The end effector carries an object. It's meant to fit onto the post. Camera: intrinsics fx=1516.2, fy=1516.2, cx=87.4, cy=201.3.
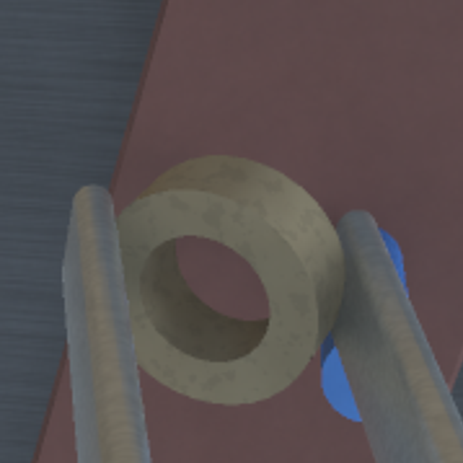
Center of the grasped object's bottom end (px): [237, 260]
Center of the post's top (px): [370, 378]
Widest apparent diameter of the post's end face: 99 px
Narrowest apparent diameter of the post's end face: 89 px
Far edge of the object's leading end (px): [242, 359]
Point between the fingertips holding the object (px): [218, 249]
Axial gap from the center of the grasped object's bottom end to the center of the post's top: 7 mm
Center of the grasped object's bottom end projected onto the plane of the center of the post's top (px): [241, 237]

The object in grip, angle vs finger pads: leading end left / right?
Right

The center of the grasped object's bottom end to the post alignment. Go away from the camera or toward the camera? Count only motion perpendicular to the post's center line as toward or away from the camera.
Away

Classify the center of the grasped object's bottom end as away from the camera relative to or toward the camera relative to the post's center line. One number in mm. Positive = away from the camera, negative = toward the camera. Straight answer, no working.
-16

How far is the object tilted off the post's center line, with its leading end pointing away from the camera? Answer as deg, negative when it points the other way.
-8.5
